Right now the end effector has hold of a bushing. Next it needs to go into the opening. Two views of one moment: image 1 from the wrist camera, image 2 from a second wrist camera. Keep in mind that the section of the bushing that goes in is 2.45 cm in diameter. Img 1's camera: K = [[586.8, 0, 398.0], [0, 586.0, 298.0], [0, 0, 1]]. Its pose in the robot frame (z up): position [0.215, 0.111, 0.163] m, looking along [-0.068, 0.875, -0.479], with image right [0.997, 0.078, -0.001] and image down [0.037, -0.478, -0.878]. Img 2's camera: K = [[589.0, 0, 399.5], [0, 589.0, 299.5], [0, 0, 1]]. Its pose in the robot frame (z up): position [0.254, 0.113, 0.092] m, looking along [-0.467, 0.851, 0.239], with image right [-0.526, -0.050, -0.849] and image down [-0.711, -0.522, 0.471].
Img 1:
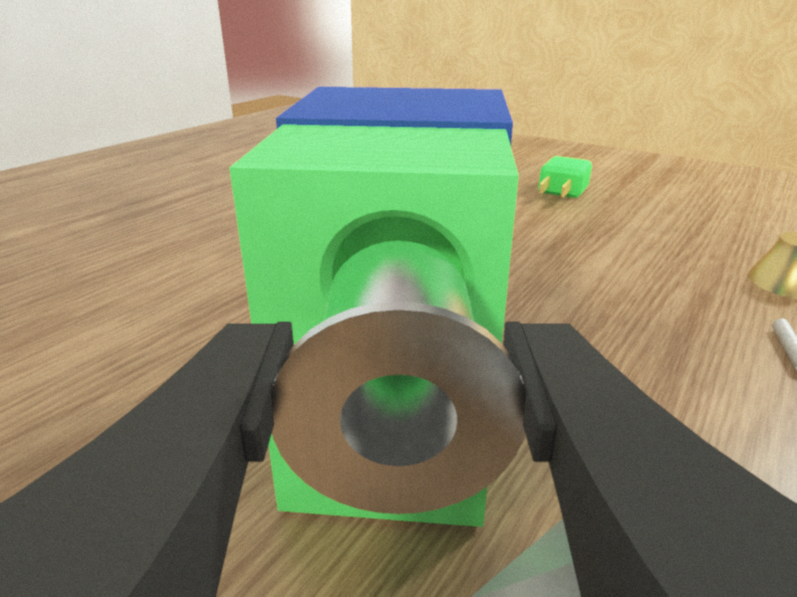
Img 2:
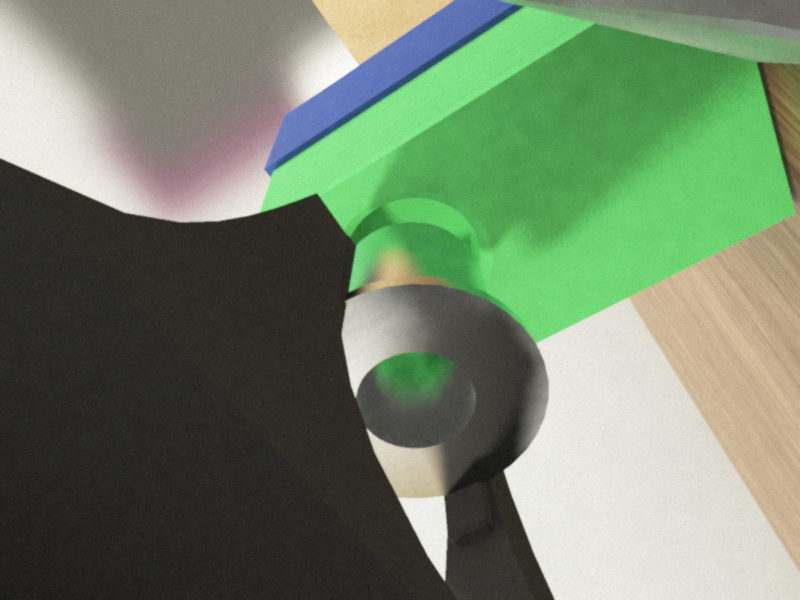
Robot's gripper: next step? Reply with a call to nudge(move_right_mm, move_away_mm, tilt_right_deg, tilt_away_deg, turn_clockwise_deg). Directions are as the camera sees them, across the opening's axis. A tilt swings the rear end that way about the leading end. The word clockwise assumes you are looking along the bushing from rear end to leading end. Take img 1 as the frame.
nudge(-1.2, 0.8, -5, 2, 0)
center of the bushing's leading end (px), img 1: [398, 305]
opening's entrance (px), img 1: [396, 283]
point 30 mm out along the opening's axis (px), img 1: [375, 378]
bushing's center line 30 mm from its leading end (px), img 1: [398, 417]
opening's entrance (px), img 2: [413, 266]
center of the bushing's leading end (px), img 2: [411, 289]
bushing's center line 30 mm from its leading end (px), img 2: [415, 397]
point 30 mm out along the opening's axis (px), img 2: [430, 369]
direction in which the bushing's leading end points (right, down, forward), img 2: [0.00, -0.47, 0.88]
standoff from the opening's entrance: 9.5 mm
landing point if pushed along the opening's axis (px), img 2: [407, 262]
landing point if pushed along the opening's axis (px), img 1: [403, 281]
